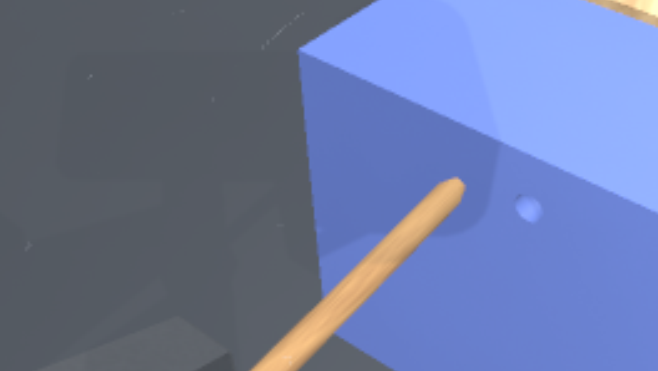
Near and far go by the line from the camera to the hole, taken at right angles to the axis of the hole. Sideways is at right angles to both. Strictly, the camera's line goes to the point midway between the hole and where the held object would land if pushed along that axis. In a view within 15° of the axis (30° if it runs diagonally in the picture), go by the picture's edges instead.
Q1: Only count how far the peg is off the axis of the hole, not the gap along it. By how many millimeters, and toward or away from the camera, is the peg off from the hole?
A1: 1 mm away from the camera.
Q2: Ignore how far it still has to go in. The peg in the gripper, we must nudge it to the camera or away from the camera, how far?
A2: To the camera, 1 mm.
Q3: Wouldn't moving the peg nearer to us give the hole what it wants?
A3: Yes
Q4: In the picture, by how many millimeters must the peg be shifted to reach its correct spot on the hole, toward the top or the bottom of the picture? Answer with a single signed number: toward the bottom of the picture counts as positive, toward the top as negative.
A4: +9 mm
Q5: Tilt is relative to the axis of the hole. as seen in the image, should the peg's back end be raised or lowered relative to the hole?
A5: it should be raised.
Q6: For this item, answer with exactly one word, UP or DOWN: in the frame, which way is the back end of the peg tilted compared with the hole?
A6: DOWN
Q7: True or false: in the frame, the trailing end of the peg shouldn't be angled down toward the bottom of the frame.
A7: True
